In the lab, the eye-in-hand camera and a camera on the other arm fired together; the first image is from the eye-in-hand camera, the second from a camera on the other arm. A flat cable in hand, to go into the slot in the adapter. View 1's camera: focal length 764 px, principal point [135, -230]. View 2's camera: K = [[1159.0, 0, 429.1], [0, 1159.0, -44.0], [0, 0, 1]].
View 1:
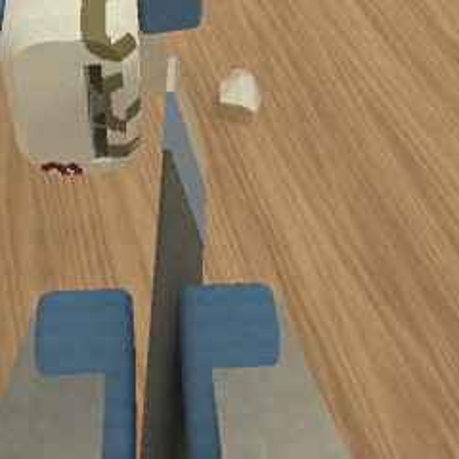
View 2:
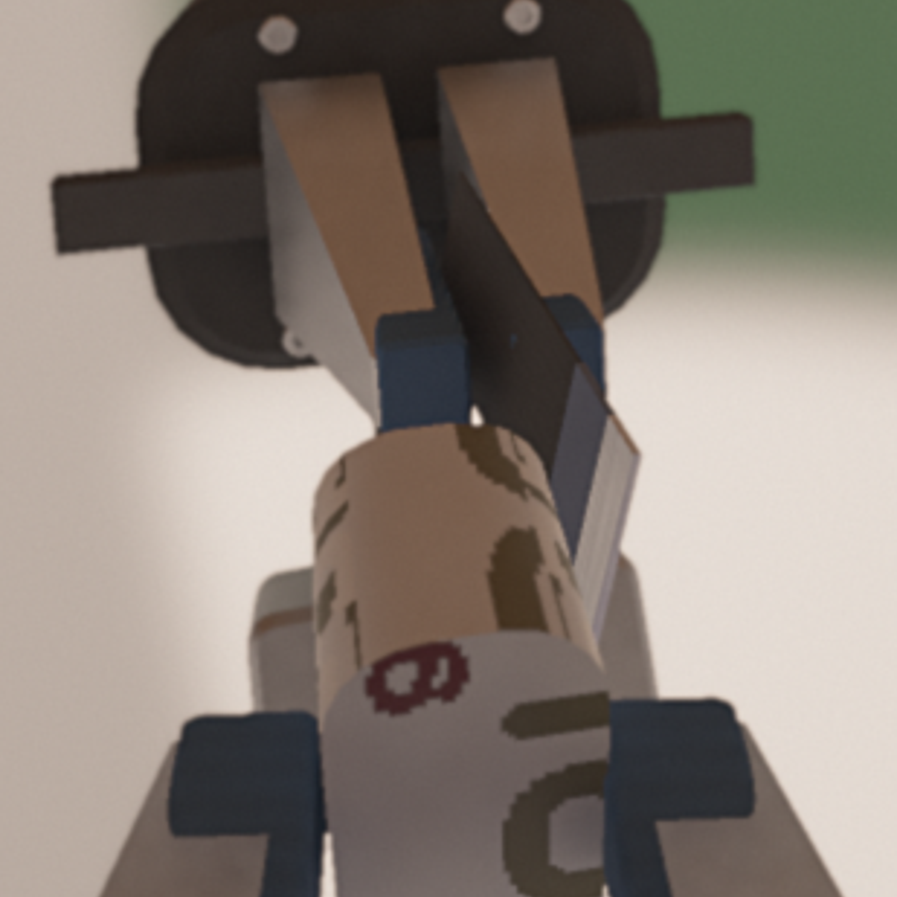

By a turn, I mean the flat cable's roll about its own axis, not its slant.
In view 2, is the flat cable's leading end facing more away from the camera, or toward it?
toward
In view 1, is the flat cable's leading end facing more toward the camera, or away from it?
away
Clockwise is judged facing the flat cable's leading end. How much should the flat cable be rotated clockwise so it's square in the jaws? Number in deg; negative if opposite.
-12
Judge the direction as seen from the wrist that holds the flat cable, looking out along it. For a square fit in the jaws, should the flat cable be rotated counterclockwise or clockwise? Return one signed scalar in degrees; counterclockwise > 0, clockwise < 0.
-12
